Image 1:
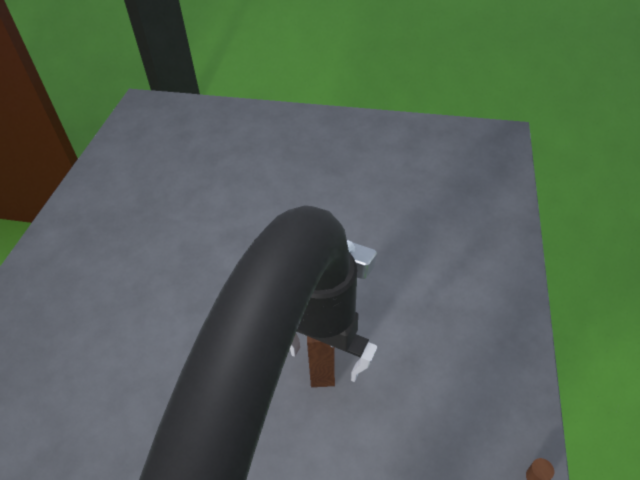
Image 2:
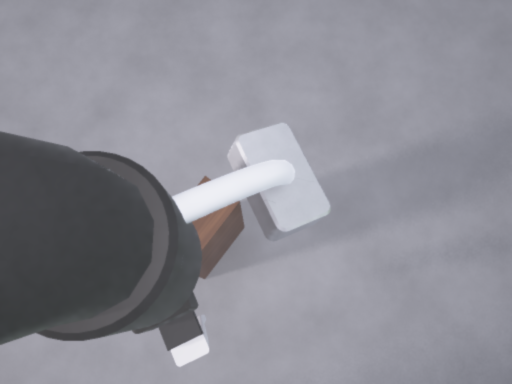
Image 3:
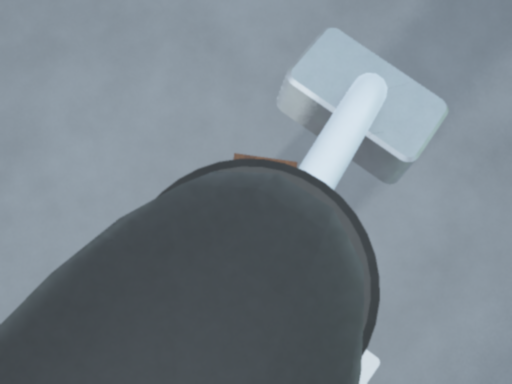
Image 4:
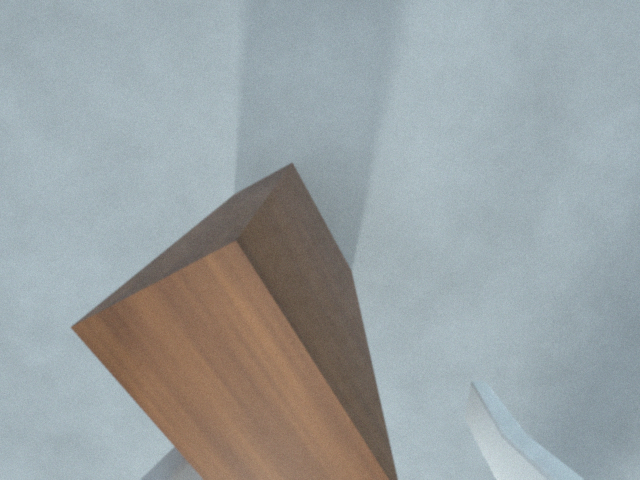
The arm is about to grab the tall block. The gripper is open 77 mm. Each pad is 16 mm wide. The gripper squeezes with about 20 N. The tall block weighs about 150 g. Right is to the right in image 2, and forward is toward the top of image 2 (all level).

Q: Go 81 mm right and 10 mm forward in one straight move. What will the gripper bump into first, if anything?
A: The tall block
